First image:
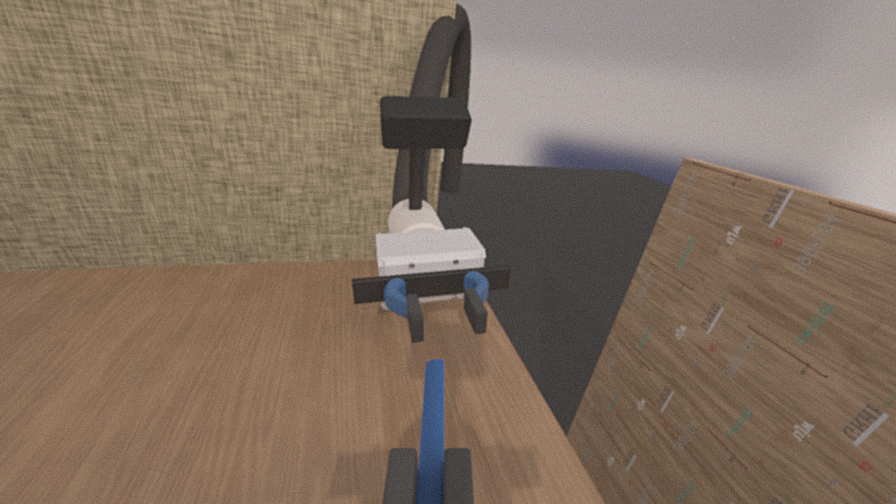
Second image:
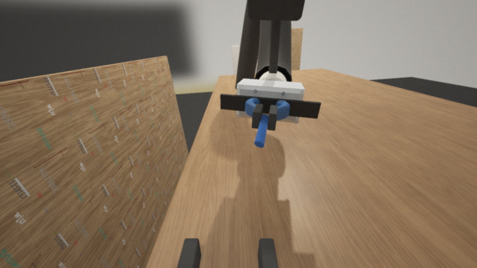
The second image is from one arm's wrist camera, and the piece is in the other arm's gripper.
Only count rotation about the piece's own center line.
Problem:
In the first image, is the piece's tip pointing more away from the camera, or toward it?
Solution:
away
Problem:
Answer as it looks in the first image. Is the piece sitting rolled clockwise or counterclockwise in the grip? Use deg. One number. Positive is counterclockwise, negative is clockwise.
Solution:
19
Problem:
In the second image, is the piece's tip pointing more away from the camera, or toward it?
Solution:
toward
